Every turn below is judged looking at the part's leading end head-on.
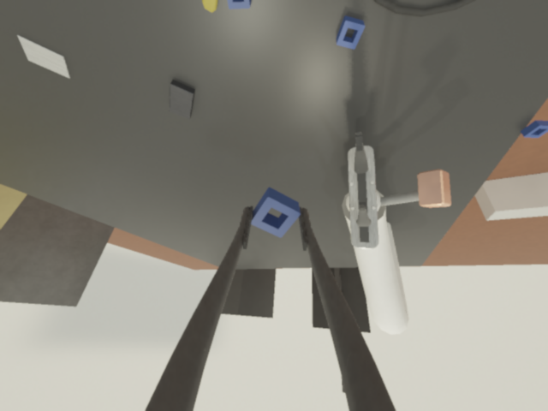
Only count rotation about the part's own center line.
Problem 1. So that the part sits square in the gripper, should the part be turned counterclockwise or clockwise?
clockwise
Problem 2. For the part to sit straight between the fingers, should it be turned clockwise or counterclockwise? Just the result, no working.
clockwise
